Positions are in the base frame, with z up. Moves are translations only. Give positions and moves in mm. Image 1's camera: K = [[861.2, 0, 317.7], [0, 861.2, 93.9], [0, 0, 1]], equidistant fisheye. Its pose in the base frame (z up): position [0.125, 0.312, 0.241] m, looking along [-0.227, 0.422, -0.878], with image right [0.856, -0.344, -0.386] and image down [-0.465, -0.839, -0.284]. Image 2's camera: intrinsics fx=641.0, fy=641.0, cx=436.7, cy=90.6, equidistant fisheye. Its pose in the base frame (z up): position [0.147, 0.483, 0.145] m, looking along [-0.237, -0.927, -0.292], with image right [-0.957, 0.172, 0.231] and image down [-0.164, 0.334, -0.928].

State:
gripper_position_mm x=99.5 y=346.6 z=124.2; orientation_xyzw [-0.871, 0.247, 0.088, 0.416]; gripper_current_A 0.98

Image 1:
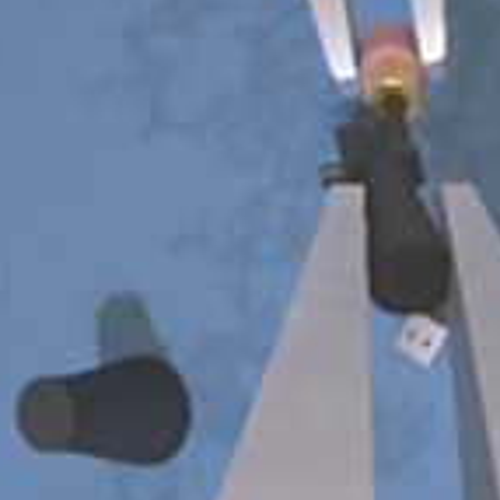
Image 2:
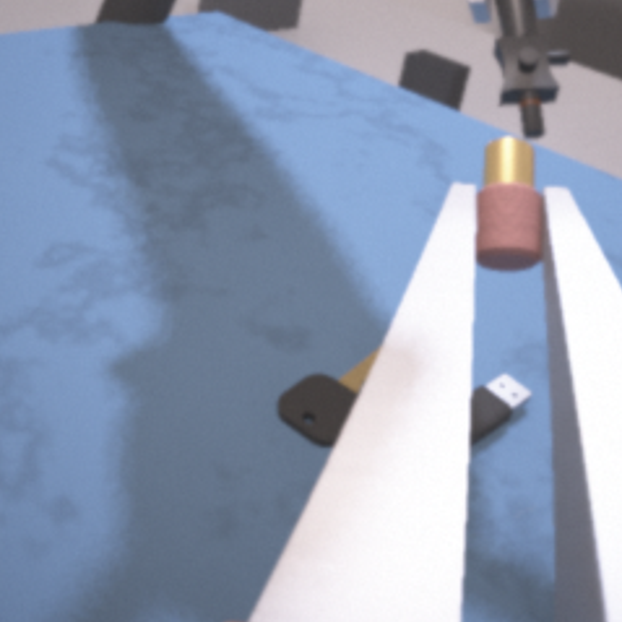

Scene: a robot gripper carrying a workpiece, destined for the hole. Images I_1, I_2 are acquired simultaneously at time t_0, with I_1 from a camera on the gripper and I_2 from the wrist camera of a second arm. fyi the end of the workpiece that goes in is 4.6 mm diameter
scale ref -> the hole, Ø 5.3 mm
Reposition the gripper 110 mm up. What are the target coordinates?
x=99.5 y=346.6 z=234.2
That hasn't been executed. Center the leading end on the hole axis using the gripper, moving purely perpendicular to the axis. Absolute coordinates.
x=103.9 y=344.8 z=122.4
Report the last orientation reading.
[-0.871, 0.247, 0.088, 0.416]
